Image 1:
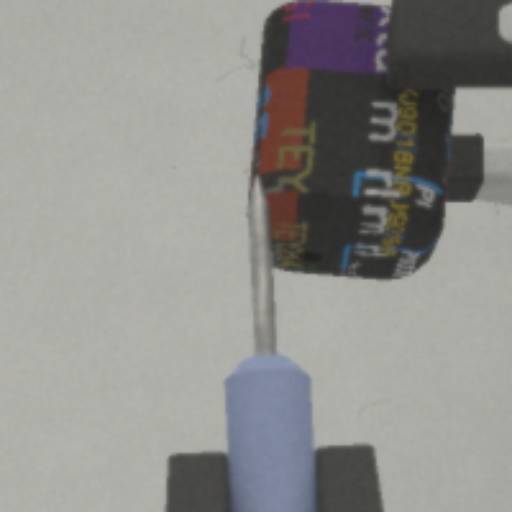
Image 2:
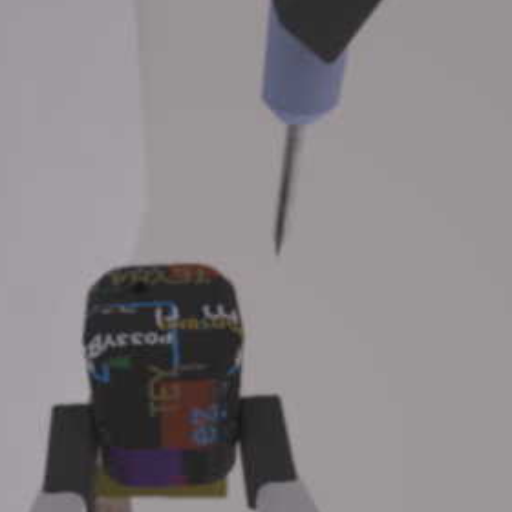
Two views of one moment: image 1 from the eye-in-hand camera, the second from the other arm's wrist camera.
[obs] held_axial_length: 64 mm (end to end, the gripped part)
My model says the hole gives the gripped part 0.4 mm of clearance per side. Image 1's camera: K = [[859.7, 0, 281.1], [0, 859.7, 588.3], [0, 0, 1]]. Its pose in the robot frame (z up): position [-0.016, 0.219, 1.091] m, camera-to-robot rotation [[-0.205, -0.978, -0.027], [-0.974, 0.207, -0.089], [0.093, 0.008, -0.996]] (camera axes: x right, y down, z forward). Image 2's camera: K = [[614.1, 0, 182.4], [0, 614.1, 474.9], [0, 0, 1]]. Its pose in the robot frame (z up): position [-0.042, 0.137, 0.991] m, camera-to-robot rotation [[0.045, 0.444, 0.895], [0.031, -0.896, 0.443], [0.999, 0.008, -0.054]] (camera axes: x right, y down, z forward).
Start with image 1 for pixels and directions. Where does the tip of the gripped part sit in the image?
(256, 176)

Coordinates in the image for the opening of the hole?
(311, 257)

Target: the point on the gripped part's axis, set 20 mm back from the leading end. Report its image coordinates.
(266, 365)

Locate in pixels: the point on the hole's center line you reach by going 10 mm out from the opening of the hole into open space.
(304, 334)

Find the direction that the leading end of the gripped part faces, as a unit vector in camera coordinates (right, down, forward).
[-0.05, -1.00, 0.02]

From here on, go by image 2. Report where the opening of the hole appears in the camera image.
(139, 287)

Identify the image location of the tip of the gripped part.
(278, 257)

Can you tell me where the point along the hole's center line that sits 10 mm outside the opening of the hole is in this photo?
(134, 215)

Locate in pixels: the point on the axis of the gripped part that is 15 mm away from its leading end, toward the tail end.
(292, 153)

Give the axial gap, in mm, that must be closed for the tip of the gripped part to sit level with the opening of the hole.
0.2 mm

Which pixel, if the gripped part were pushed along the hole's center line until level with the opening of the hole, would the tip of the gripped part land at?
(278, 258)

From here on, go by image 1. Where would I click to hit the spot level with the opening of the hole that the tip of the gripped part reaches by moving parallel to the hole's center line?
(257, 174)

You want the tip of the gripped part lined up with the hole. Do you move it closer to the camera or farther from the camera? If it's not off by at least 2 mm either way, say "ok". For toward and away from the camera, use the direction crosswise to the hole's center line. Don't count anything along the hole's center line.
Farther

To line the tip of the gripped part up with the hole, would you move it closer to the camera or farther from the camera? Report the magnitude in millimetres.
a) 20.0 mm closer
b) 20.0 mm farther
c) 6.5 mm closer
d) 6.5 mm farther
b

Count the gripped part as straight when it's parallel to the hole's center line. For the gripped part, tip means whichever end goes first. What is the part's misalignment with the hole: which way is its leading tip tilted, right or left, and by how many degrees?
Left, 8 degrees
